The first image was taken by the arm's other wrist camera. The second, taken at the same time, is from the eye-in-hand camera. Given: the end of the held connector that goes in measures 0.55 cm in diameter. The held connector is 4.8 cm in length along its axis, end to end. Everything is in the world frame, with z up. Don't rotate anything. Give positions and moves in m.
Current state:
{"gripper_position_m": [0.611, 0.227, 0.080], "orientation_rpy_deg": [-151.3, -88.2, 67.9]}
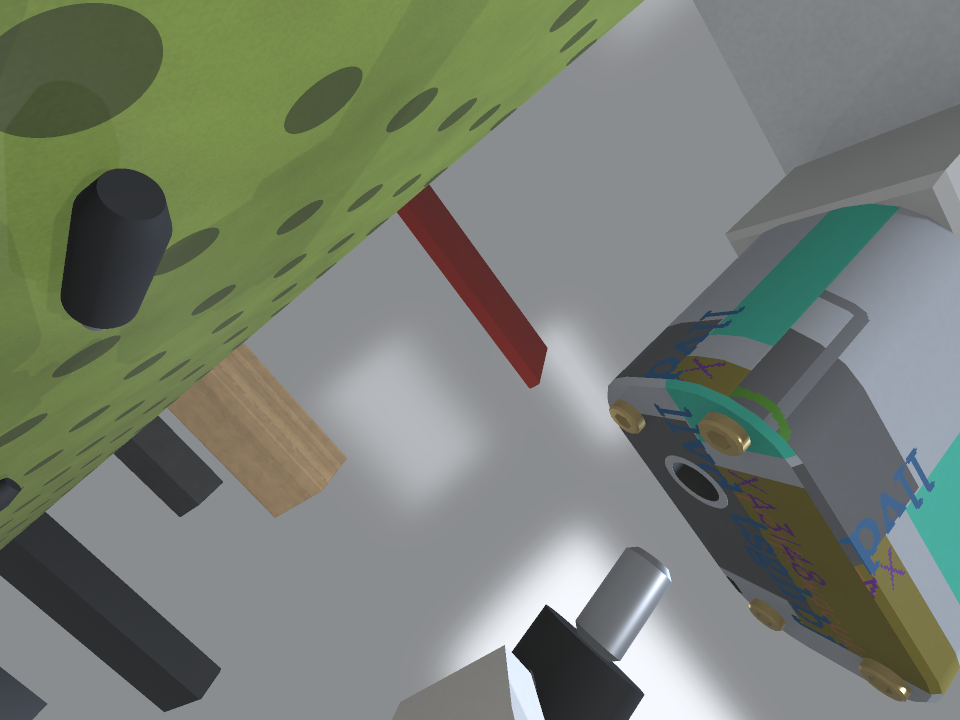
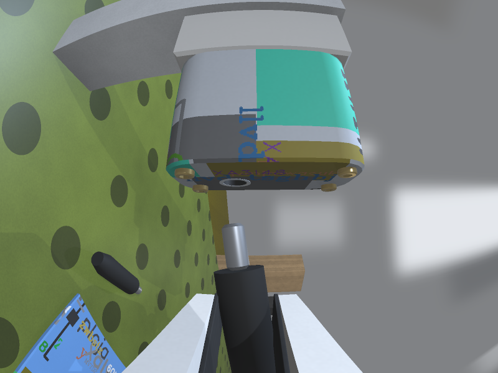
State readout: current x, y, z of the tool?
[0.611, 0.227, 0.080]
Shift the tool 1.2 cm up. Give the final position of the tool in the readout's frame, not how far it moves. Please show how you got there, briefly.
Now at [0.611, 0.227, 0.080]
Move by [0.000, 0.000, 0.012]
x: 0.611 + 0.000 = 0.611
y: 0.227 + 0.000 = 0.227
z: 0.080 + 0.012 = 0.092
=> [0.611, 0.227, 0.092]
